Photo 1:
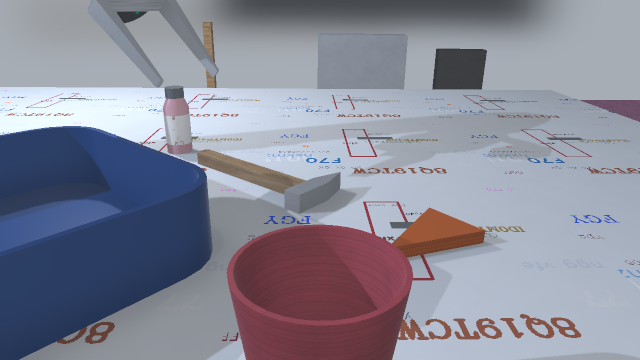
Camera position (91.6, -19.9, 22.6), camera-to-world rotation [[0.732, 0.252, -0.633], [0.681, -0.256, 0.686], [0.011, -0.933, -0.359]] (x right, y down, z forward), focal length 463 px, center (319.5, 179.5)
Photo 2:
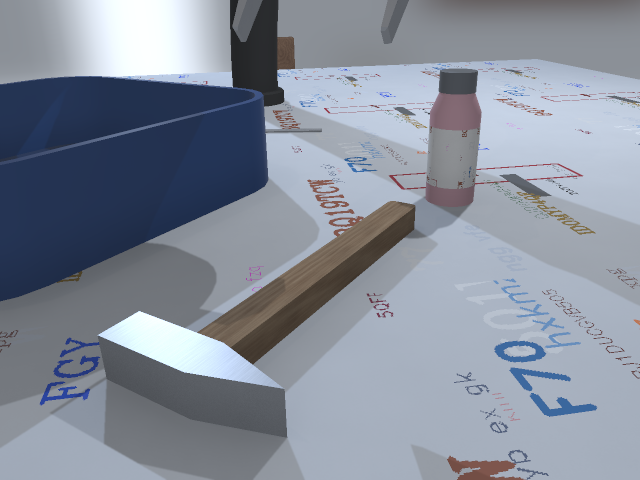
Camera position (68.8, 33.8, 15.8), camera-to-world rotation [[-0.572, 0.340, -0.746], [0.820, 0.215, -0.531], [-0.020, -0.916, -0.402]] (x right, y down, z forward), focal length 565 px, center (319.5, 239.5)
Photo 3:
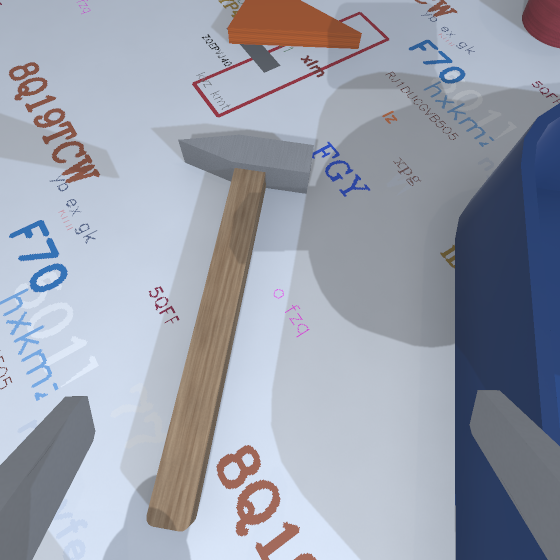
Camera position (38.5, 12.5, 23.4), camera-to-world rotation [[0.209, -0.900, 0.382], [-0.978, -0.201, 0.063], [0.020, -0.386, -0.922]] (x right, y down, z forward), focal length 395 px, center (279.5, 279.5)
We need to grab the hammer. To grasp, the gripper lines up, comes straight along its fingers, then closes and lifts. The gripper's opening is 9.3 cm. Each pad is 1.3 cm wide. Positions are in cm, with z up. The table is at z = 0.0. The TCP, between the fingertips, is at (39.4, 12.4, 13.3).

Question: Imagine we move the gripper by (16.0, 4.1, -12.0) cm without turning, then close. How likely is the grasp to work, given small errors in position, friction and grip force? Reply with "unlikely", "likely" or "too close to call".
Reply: likely

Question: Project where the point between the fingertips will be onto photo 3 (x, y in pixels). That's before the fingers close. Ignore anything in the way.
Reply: (268, 171)

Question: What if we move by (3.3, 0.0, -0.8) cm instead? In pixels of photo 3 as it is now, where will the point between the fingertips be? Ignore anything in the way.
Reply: (307, 297)

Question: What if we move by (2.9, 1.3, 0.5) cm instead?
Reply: (261, 283)

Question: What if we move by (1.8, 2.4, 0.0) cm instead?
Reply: (210, 322)

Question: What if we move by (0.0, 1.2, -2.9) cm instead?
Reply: (245, 410)
